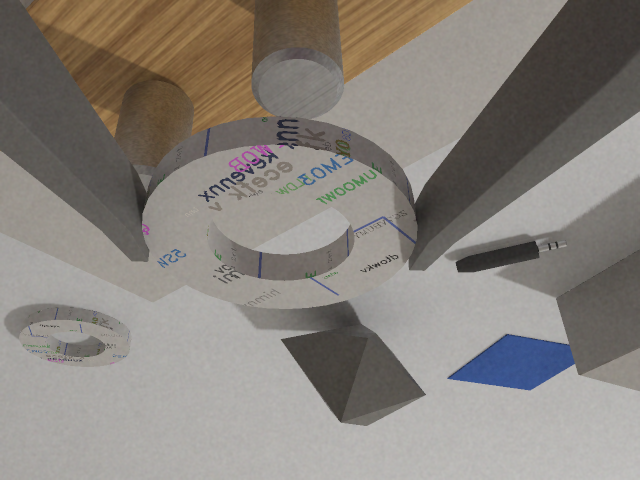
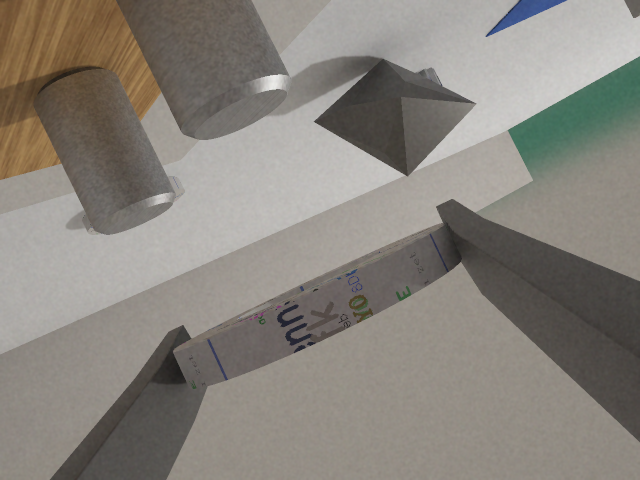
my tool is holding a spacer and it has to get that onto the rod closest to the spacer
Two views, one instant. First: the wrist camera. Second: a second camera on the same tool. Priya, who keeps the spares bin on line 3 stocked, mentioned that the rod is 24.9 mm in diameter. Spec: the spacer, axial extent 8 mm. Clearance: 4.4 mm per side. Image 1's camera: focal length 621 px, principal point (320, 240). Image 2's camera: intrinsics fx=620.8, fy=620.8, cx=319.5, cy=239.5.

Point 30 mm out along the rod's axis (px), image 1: (299, 175)
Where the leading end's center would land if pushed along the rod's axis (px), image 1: (282, 106)
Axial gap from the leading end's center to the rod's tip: 37.5 mm
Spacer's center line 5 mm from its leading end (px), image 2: (319, 306)
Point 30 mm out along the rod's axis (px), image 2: (306, 246)
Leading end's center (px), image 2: (309, 284)
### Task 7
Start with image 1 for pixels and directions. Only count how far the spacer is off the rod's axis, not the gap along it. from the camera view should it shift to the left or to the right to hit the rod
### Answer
to the right
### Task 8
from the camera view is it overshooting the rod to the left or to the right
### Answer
to the left
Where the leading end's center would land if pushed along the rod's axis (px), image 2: (231, 128)
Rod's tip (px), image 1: (297, 91)
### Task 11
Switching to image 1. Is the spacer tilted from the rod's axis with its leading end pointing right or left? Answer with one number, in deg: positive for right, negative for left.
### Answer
1
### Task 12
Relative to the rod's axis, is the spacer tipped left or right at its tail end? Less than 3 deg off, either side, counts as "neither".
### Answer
neither
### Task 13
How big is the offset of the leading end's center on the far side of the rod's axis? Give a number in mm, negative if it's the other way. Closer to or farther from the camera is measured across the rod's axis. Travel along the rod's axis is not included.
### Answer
5.2
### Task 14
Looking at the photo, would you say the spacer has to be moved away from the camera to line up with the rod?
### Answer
No
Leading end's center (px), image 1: (282, 213)
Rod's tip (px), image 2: (241, 115)
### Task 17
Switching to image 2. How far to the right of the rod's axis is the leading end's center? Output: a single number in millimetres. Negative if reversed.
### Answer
-3.0
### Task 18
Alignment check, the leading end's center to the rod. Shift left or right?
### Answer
Right
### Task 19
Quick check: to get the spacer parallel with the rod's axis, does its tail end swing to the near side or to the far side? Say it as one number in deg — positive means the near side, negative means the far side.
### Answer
0
